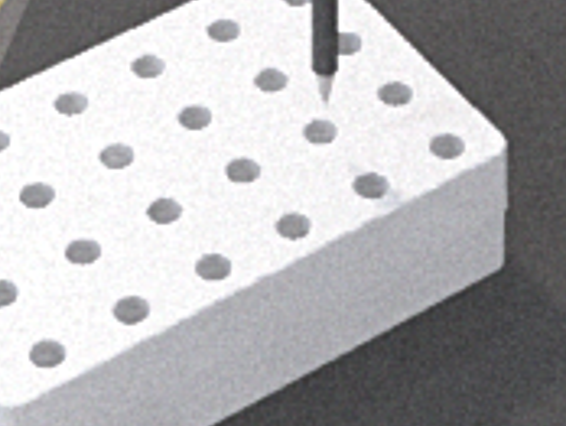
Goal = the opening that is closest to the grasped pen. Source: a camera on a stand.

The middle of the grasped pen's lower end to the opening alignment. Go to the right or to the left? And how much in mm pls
2 mm left
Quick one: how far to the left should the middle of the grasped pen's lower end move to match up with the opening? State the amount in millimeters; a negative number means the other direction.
+2
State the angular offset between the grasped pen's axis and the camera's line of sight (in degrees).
52
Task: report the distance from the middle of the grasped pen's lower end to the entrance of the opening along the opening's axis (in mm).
13
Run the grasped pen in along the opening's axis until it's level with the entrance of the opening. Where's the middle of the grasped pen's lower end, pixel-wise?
(327, 139)
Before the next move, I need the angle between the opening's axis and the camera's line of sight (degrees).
47
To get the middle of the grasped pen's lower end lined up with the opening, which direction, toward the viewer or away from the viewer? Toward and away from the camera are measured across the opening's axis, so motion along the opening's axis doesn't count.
Away
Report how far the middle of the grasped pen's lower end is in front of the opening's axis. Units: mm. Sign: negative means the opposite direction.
+4
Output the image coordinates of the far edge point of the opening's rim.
(319, 118)
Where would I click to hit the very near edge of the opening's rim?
(321, 143)
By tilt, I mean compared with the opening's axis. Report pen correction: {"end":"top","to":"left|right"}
{"end":"top","to":"left"}
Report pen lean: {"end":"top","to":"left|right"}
{"end":"top","to":"right"}
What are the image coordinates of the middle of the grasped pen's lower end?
(325, 109)
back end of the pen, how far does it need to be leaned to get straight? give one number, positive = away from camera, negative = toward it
-4°
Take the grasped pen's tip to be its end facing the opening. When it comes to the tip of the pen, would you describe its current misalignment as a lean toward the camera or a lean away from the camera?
Toward
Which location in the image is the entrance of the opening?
(320, 130)
